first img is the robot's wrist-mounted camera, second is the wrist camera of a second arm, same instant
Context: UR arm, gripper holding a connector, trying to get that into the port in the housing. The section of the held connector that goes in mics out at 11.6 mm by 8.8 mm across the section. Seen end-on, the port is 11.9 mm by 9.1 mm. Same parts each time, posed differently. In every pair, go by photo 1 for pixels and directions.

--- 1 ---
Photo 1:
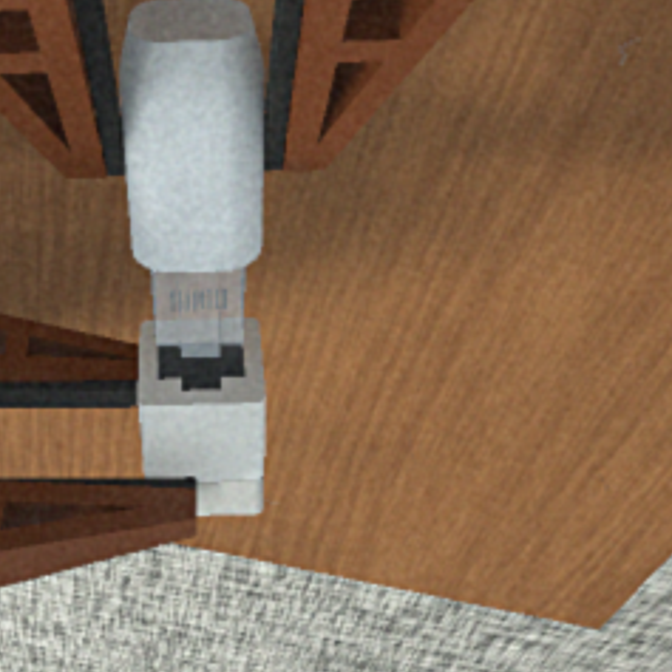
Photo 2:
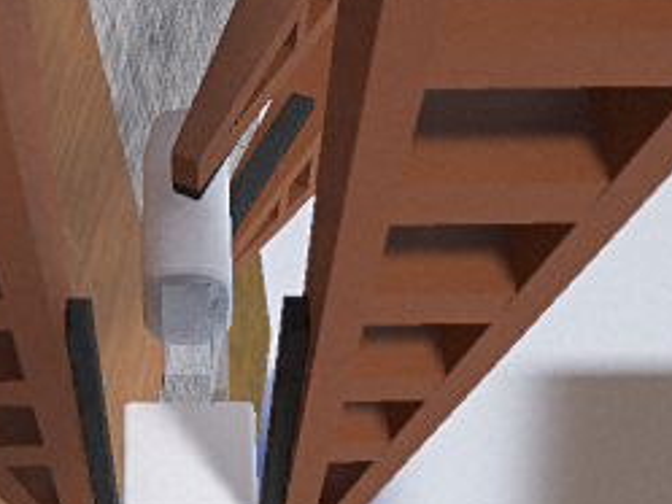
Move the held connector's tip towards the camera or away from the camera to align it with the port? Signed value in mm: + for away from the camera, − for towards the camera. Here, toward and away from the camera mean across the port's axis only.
0.0

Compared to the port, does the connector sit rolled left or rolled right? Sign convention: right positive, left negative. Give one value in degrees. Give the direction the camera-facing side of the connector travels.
0
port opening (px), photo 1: (200, 359)
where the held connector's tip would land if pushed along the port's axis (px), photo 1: (200, 359)
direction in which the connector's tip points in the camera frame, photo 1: [0.04, 0.78, 0.63]
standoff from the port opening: 5.8 mm

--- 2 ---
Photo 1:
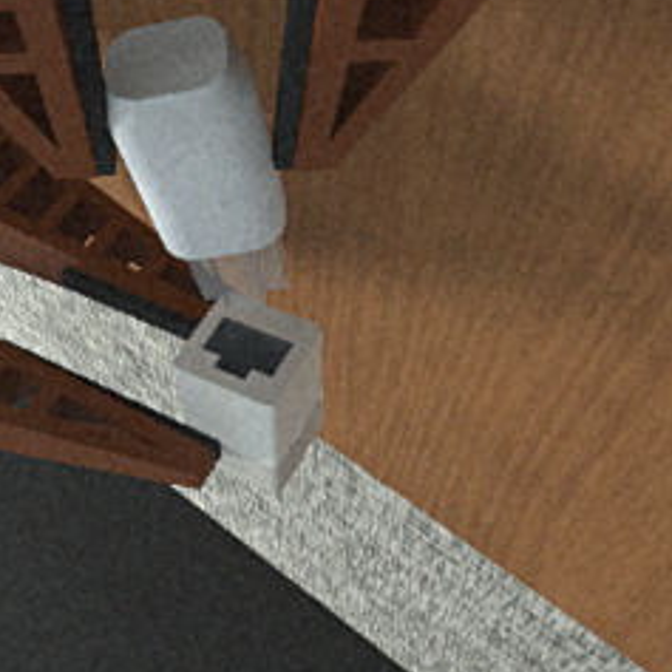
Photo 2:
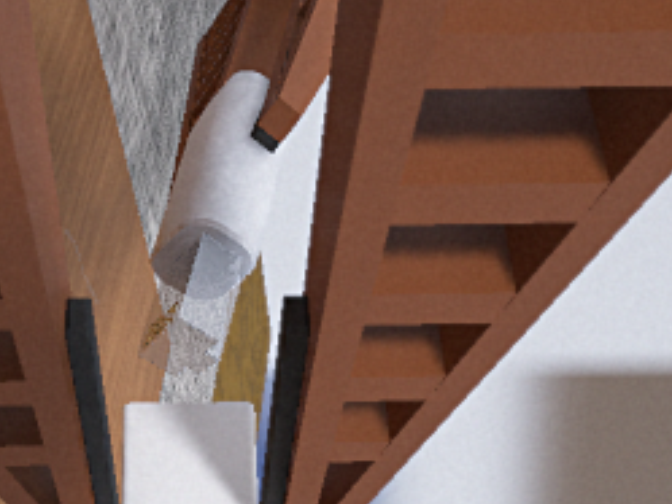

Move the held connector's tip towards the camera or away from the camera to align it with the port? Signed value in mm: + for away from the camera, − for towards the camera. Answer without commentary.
-1.3

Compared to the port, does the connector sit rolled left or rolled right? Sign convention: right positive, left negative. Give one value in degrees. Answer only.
+32
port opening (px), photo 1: (247, 346)
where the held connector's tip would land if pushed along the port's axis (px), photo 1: (251, 338)
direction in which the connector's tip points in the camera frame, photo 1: [0.23, 0.52, 0.82]
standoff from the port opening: 14.3 mm

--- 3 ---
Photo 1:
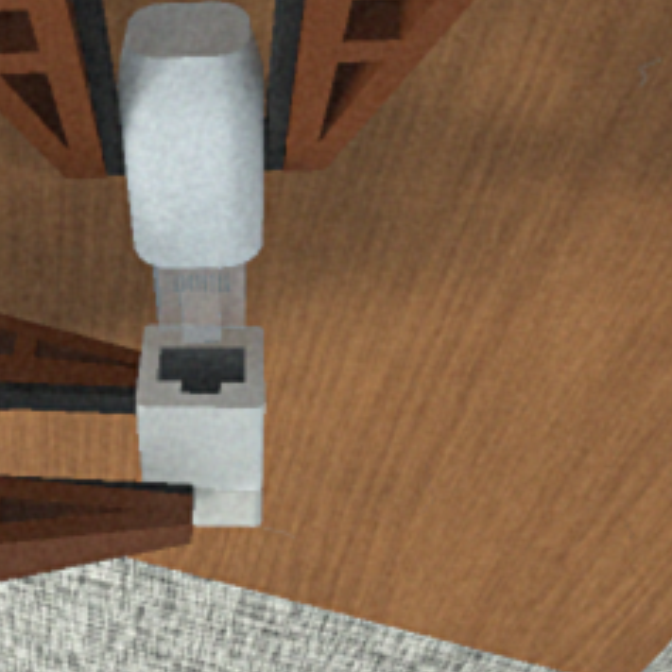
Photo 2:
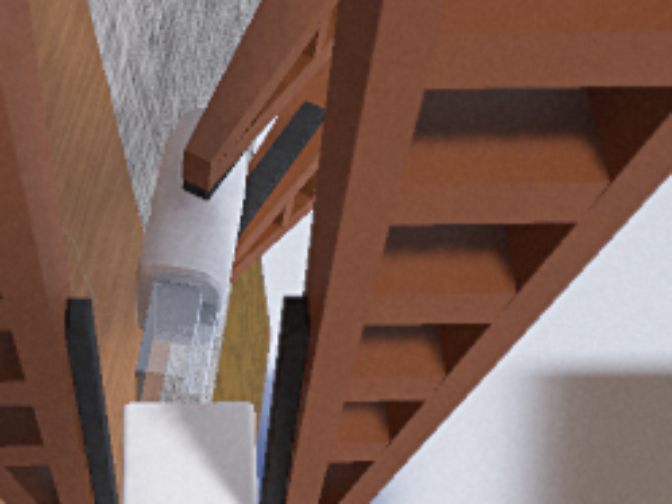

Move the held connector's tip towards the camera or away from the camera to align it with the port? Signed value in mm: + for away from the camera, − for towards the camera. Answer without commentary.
-3.7

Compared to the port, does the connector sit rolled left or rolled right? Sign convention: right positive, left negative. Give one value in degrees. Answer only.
+2
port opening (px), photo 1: (201, 364)
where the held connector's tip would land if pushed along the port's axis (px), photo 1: (203, 346)
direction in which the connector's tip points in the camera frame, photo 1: [0.05, 0.70, 0.71]
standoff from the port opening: 6.1 mm

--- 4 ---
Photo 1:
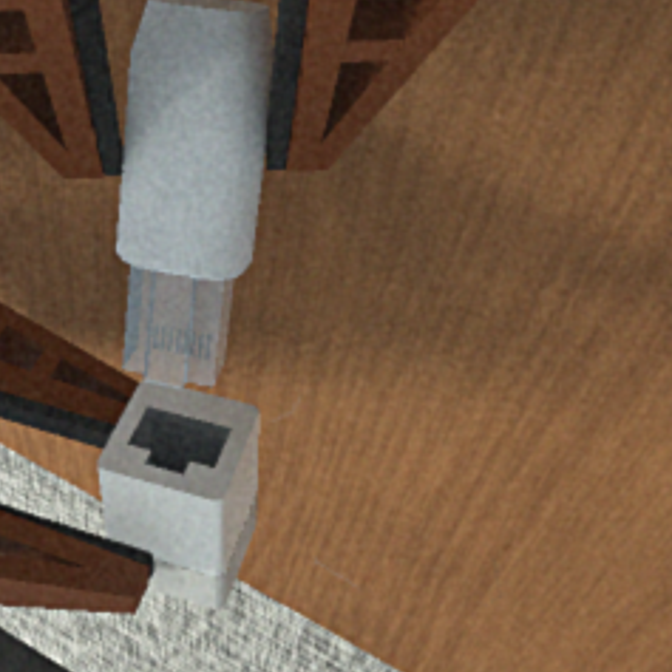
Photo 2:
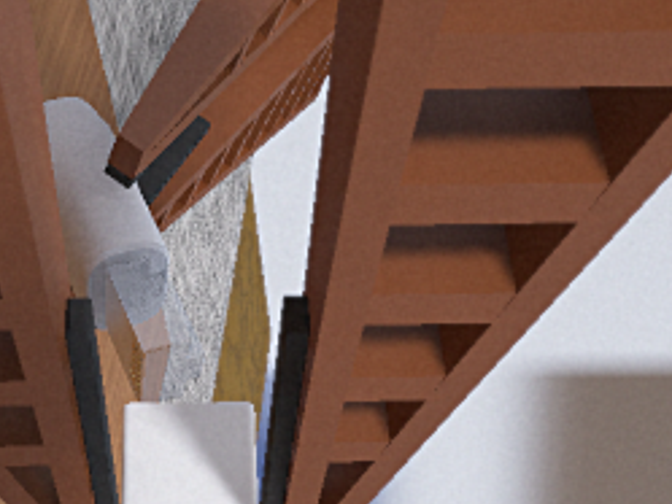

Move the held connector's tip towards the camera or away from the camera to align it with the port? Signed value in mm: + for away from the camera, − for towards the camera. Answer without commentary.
-3.5

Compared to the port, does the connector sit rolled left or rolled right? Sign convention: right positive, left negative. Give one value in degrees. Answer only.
+6
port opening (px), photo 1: (179, 436)
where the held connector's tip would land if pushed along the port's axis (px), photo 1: (176, 416)
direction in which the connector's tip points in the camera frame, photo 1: [-0.09, 0.94, 0.34]
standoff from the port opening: 9.0 mm

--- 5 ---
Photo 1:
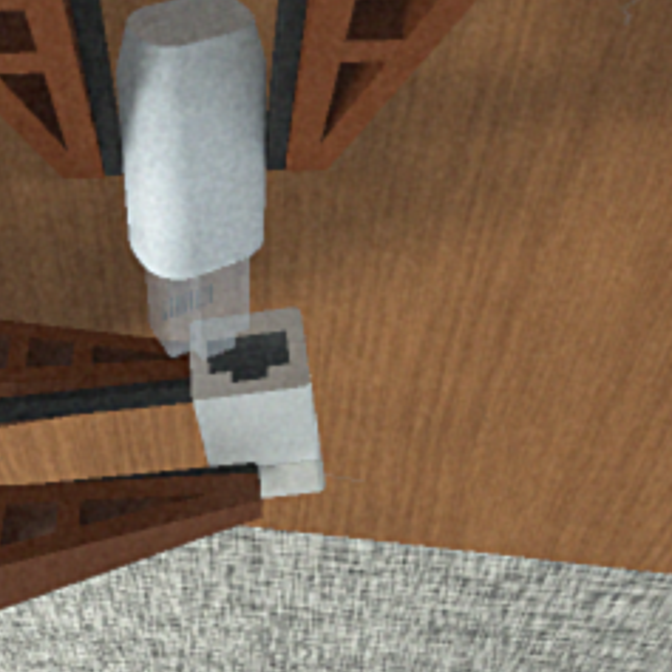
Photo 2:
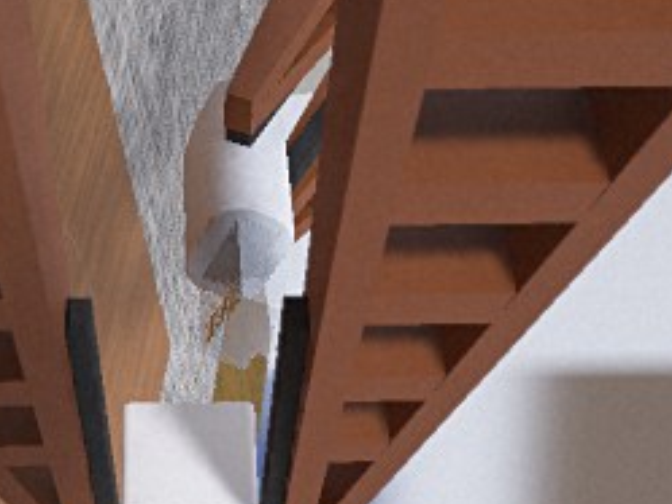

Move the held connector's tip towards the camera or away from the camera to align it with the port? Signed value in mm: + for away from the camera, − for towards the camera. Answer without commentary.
+6.7

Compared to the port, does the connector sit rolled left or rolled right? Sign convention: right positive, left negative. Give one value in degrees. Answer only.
+26
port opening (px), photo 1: (247, 352)
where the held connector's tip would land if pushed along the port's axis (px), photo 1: (214, 393)
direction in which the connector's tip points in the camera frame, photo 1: [0.04, 0.78, 0.63]
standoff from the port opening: 12.9 mm

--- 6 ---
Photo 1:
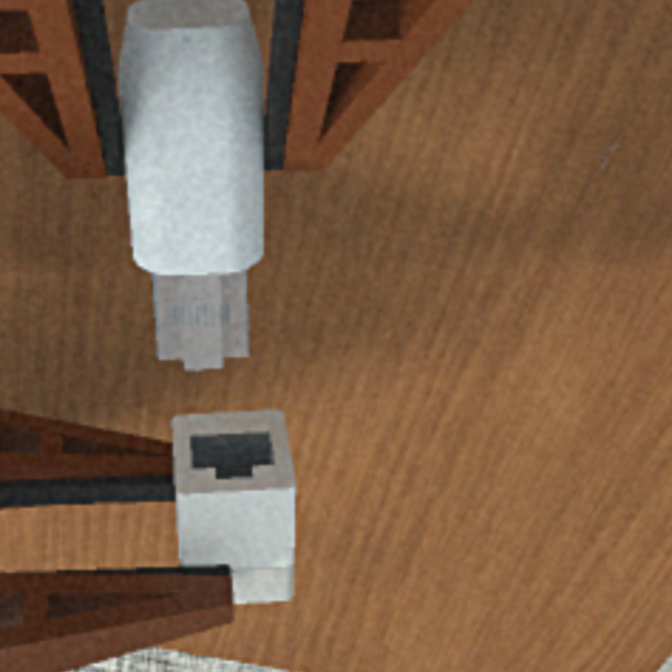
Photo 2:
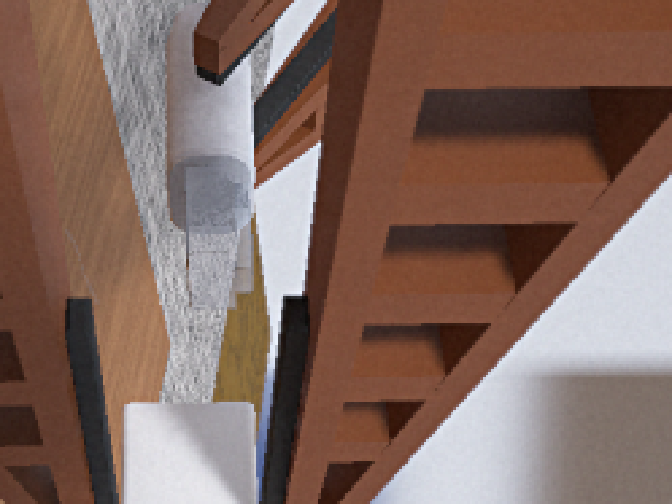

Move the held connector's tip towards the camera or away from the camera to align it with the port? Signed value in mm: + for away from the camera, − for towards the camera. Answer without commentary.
+3.6

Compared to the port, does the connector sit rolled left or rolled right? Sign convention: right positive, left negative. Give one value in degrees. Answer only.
-2
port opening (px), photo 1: (231, 450)
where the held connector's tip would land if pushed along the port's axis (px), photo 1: (207, 468)
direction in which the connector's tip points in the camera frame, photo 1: [0.05, 0.84, 0.54]
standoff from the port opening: 22.6 mm
